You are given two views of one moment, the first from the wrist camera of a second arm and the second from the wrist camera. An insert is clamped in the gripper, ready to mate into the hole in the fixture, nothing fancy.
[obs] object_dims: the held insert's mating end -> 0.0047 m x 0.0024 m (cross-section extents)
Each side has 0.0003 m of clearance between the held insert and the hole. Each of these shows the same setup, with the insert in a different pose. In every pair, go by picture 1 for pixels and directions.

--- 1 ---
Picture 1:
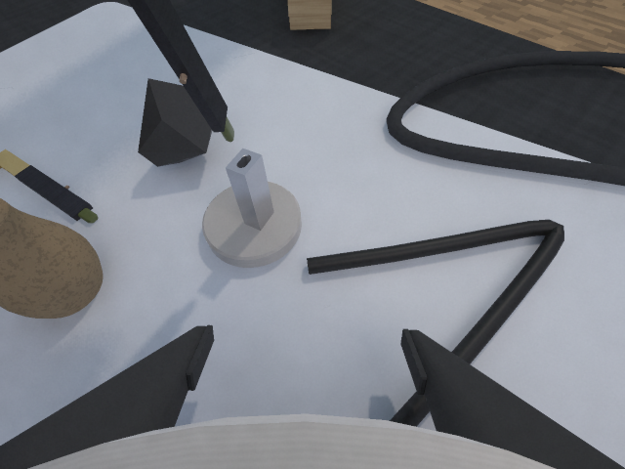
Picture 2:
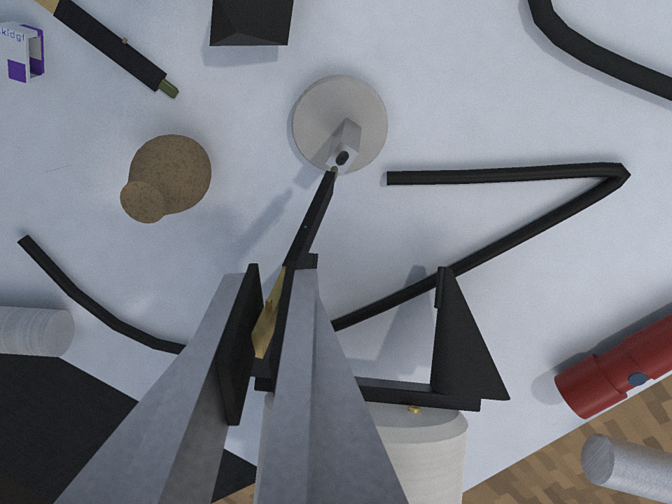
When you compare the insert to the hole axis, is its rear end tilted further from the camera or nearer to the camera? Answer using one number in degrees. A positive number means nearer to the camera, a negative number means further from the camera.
8
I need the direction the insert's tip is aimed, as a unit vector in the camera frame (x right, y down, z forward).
[0.17, 0.39, 0.91]

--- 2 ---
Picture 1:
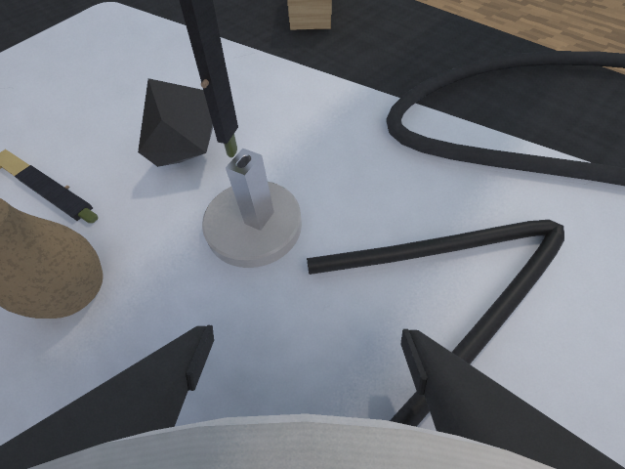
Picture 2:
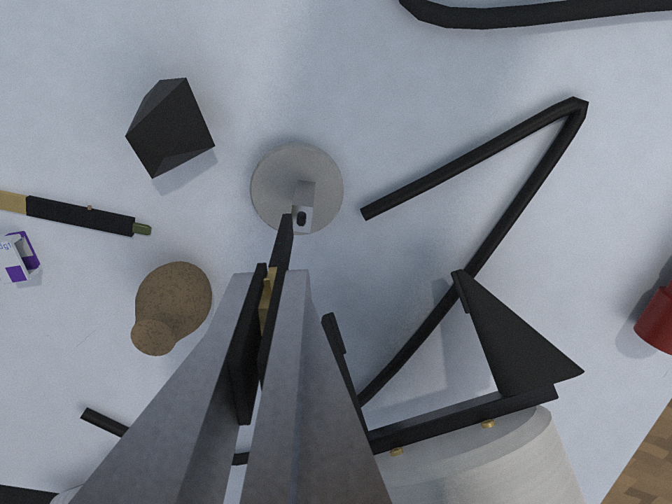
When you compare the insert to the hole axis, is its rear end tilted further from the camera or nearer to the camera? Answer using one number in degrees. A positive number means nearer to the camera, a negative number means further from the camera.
-3
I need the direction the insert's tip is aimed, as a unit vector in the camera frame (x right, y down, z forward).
[0.00, 0.60, 0.80]

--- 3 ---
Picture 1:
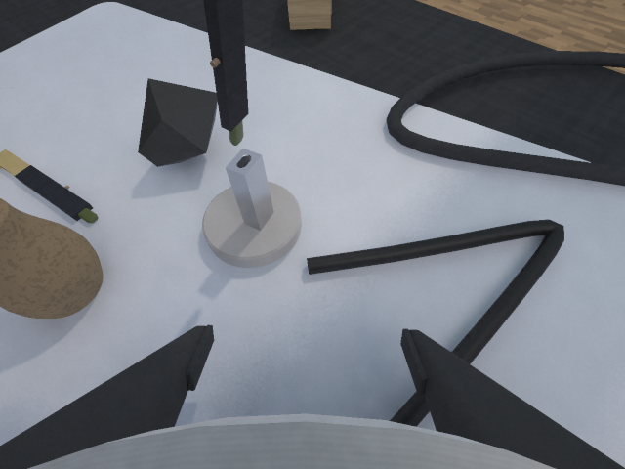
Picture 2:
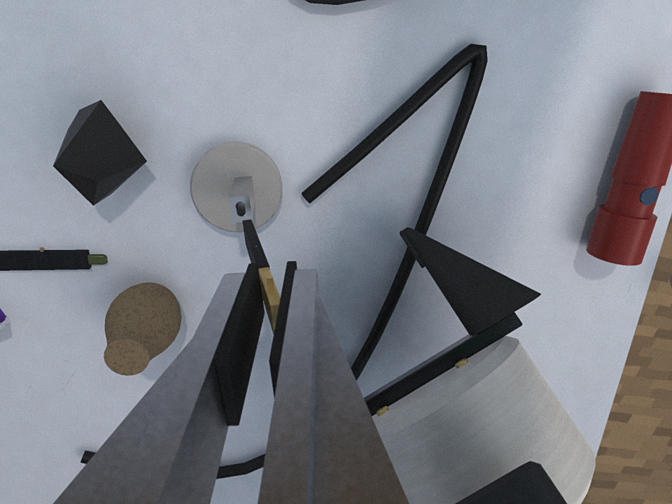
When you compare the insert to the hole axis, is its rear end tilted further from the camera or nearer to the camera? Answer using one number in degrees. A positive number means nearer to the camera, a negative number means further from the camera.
4
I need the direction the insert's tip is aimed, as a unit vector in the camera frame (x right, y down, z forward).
[-0.11, 0.53, 0.84]

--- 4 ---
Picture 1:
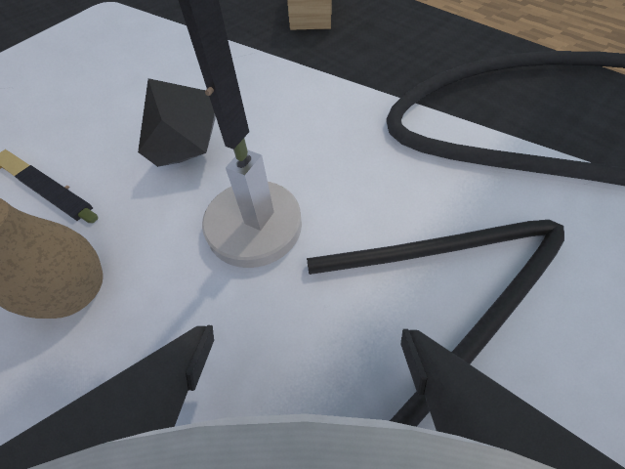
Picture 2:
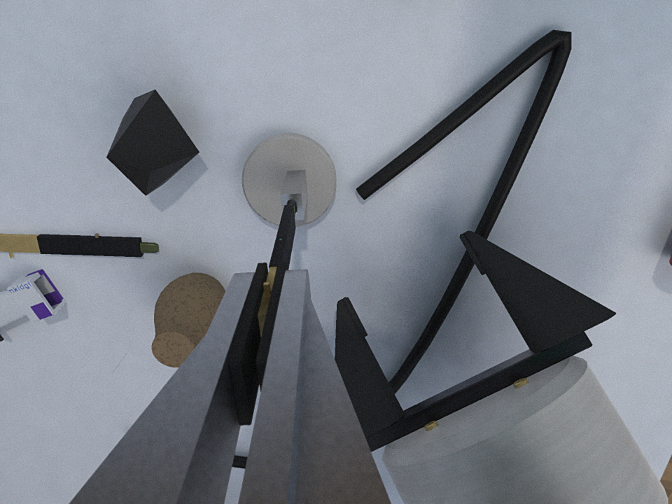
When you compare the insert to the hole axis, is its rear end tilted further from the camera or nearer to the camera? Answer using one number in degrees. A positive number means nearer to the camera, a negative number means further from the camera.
0
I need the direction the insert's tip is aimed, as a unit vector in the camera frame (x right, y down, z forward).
[0.04, 0.55, 0.83]

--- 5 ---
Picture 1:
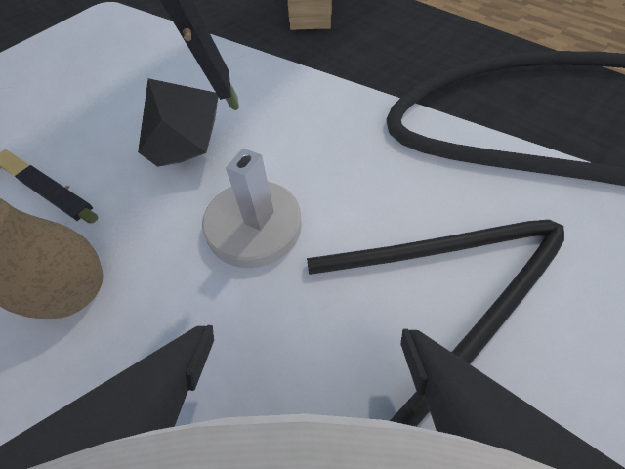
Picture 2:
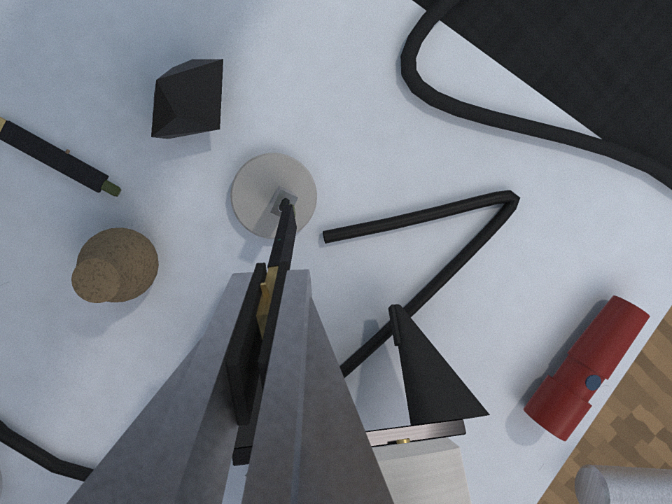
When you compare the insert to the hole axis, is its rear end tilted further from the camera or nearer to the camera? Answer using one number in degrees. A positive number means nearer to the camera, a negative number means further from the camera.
11
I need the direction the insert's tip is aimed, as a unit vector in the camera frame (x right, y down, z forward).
[0.17, 0.33, 0.93]

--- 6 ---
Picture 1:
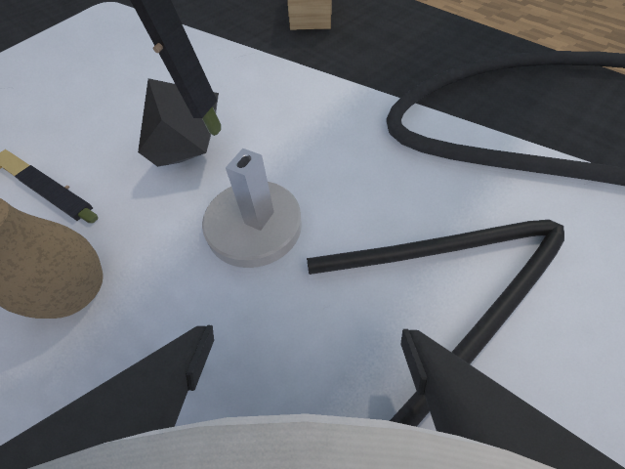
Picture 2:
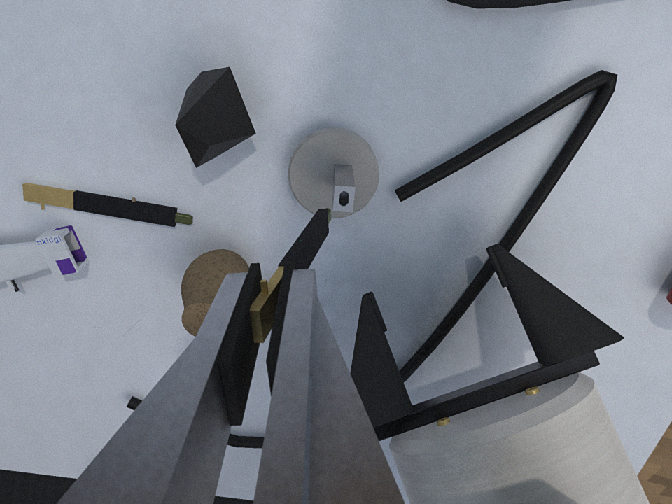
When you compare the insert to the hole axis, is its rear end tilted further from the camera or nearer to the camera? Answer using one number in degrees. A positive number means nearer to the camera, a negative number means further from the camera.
-9
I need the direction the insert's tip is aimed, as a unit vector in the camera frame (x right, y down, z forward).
[0.22, 0.62, 0.75]
